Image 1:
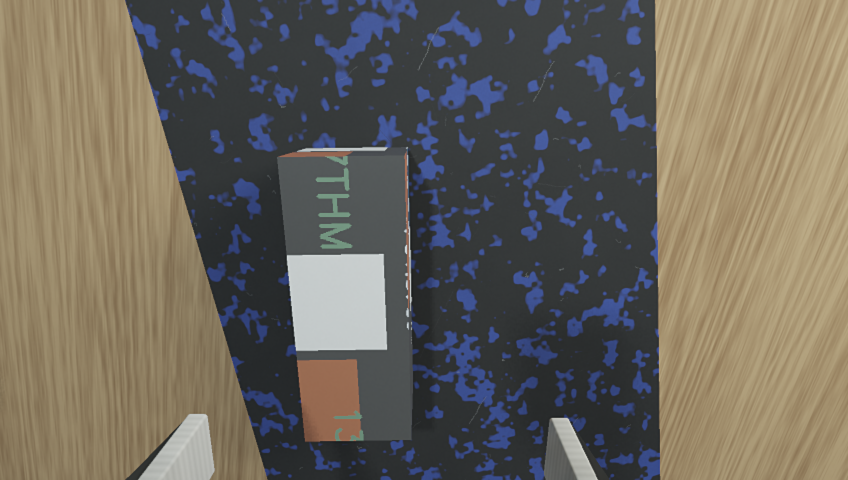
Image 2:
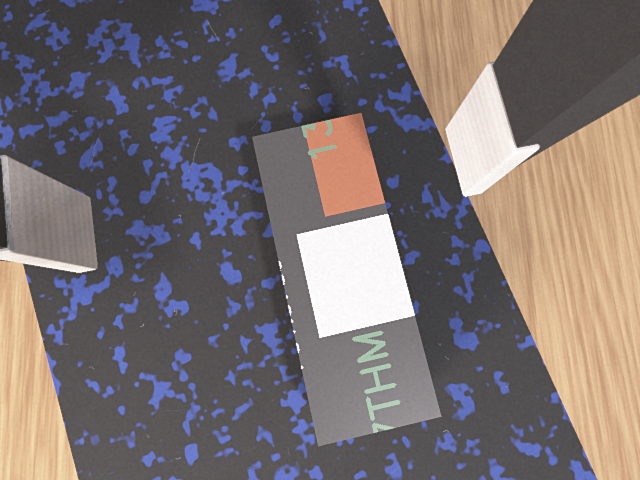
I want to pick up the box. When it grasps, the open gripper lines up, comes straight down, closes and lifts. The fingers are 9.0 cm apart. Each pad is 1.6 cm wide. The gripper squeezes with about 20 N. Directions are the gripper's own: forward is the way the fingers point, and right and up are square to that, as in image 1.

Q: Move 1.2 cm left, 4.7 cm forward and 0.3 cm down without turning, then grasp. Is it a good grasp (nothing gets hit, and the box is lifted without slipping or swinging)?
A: No
